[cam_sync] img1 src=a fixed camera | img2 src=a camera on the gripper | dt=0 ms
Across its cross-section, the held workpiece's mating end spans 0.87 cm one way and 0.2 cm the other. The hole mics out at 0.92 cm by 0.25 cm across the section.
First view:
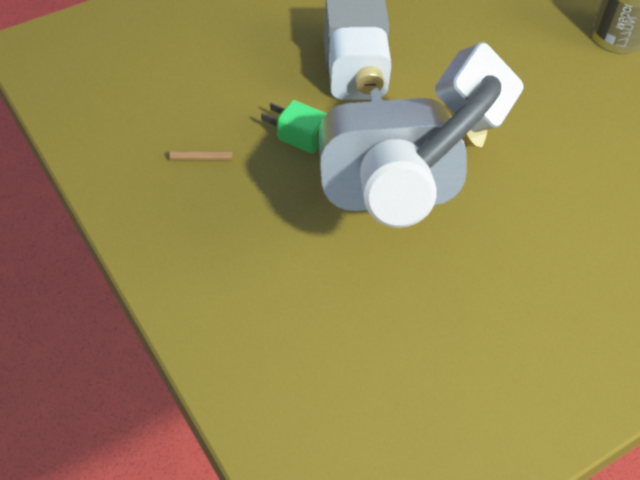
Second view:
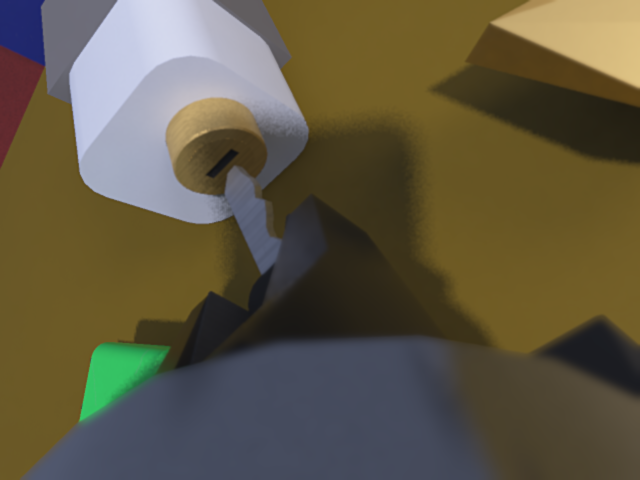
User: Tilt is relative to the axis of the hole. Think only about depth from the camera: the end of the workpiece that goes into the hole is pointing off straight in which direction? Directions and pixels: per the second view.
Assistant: Toward the camera
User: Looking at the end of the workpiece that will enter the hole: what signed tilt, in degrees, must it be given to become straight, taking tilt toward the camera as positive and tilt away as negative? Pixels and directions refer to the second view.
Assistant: -5°
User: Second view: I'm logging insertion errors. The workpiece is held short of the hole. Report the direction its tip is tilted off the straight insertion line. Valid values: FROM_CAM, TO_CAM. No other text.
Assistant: TO_CAM
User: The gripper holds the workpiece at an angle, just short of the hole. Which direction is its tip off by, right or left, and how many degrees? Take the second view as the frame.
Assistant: Left, 5 degrees
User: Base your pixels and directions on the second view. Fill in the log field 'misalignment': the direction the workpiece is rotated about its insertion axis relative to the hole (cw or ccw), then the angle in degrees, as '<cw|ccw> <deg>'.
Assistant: ccw 5
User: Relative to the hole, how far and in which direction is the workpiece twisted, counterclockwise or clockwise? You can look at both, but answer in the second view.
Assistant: It's twisted 5° counterclockwise.
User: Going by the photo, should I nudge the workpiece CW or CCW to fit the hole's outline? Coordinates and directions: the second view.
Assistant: Nudge it 5° CW.
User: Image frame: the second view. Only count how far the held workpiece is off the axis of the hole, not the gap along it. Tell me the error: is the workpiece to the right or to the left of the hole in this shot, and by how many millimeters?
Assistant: To the right, 2.1 millimeters
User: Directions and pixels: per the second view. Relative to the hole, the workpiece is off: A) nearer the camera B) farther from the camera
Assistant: A
